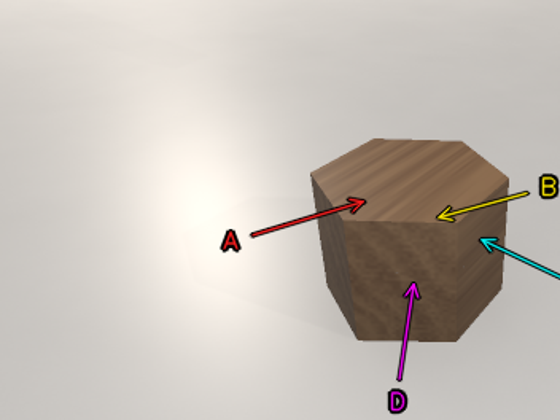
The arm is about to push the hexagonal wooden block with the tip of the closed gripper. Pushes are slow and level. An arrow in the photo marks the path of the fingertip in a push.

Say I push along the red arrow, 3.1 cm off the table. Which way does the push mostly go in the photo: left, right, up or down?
right

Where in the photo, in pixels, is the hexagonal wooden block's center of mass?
[412, 235]

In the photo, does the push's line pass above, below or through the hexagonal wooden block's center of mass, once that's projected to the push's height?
Above it

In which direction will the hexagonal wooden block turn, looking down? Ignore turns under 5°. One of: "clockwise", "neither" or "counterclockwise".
clockwise
